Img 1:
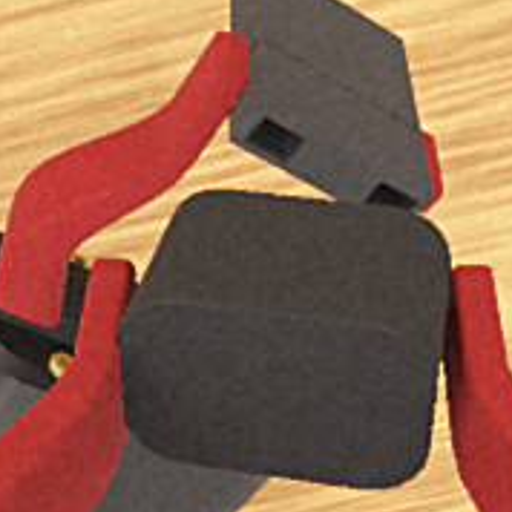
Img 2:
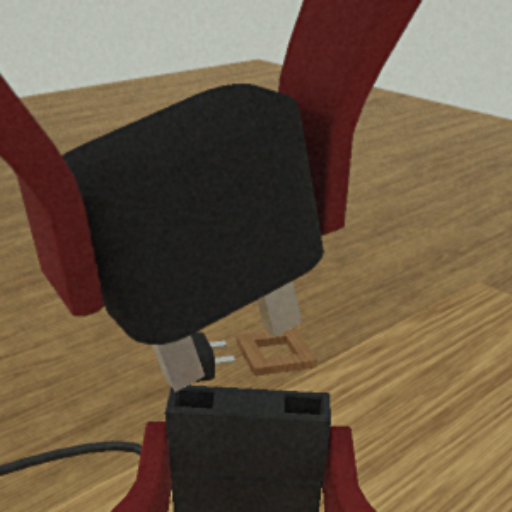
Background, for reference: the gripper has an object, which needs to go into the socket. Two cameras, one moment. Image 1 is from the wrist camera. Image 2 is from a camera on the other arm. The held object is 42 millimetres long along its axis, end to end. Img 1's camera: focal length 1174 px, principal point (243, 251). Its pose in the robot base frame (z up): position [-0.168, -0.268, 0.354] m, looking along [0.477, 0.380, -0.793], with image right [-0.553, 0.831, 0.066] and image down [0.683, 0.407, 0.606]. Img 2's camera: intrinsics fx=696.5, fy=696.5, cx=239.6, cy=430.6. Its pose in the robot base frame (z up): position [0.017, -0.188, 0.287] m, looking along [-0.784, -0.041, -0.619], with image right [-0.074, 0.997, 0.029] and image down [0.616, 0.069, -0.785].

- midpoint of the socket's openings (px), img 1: (334, 172)
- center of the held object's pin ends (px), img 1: (325, 212)
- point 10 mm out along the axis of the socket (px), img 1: (338, 214)
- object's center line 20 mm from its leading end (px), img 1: (303, 290)
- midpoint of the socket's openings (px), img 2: (249, 401)
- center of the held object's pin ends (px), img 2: (235, 353)
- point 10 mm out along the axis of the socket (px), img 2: (249, 362)
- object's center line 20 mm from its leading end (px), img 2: (208, 262)
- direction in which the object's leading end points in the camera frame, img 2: [0.23, 0.71, 0.66]
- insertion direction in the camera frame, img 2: [-0.01, 0.72, 0.69]
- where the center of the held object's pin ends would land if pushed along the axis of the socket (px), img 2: (235, 399)
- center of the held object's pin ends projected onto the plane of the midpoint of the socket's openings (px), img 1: (321, 163)

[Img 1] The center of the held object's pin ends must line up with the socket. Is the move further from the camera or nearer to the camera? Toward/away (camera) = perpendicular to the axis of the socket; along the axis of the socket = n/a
further

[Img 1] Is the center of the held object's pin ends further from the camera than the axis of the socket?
no

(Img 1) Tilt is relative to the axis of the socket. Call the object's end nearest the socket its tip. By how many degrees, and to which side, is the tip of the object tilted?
11° to the right

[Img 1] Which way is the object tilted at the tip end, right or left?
Right

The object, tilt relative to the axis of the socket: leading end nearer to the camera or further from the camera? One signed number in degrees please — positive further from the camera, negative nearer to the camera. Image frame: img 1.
9

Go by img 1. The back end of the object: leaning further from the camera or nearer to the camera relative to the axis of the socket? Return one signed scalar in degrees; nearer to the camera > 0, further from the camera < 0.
9

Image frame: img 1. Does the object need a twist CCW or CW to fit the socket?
It needs a 34° twist CW.

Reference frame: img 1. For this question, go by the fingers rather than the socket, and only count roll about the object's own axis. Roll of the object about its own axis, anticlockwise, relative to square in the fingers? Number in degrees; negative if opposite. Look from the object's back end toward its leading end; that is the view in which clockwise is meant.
-1
